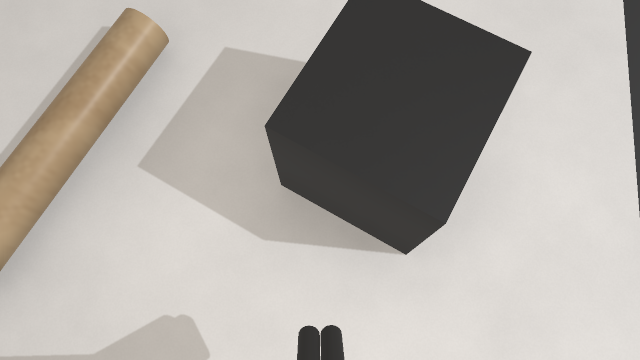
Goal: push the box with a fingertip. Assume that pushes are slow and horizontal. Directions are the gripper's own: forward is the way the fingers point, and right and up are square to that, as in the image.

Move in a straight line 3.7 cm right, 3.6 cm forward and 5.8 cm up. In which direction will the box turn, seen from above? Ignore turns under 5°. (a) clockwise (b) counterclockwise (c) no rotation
b

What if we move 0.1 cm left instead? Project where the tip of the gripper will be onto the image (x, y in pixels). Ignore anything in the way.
(317, 350)

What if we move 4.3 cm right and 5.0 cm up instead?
(486, 174)

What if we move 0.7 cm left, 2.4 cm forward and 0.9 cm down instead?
(298, 329)

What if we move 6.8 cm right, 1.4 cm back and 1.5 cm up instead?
(598, 324)
